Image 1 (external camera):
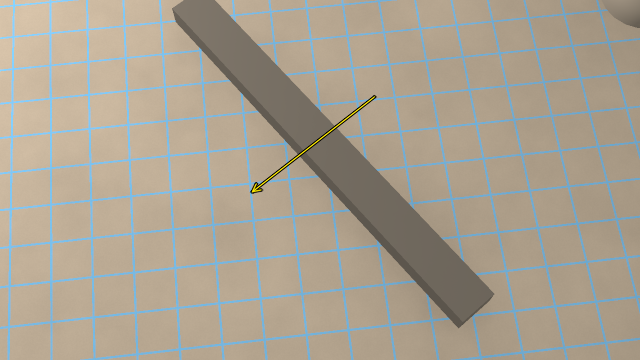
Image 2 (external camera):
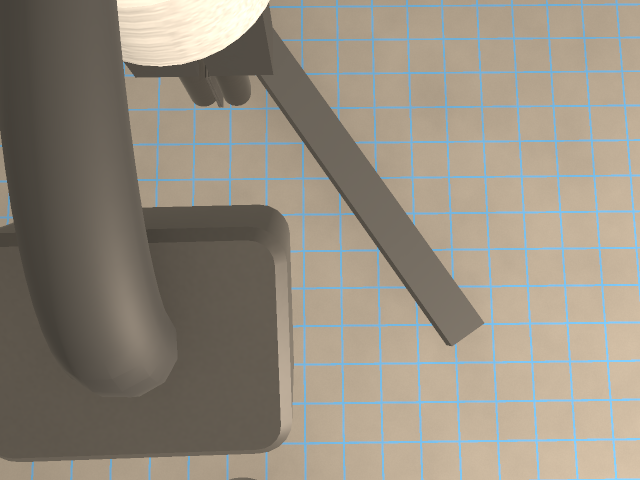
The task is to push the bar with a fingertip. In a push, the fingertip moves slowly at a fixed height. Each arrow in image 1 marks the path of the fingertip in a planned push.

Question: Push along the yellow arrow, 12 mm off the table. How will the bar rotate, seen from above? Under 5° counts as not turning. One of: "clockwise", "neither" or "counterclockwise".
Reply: counterclockwise
